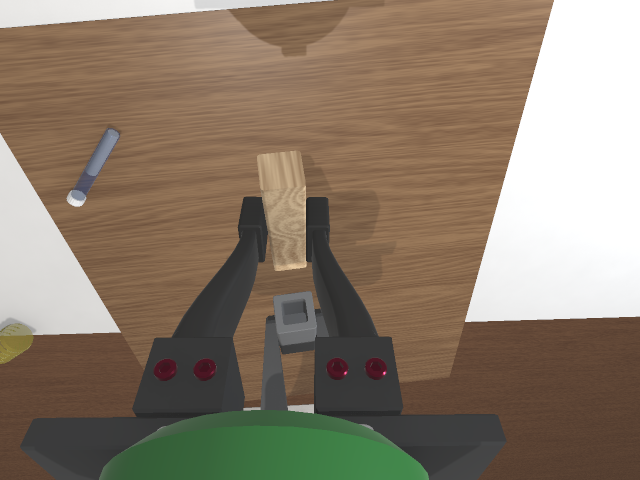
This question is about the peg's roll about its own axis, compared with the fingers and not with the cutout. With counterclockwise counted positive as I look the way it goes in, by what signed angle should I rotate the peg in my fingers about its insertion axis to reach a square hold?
-8°

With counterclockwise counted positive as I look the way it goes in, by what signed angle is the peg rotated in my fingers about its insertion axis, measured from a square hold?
8°

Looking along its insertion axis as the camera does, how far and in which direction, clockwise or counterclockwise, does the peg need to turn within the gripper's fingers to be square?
It needs to turn 8° clockwise in the fingers.
